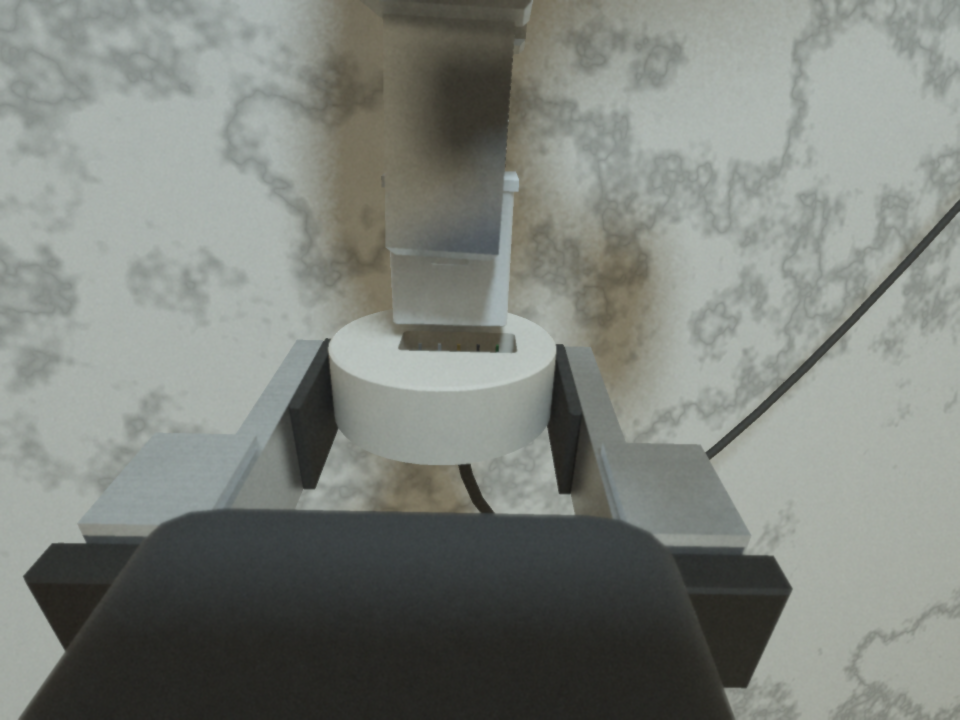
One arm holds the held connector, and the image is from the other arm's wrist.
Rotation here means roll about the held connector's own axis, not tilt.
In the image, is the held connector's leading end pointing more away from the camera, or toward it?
away
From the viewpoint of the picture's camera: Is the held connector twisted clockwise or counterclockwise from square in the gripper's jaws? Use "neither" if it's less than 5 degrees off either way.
neither
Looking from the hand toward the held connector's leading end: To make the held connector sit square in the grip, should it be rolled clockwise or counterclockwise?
clockwise
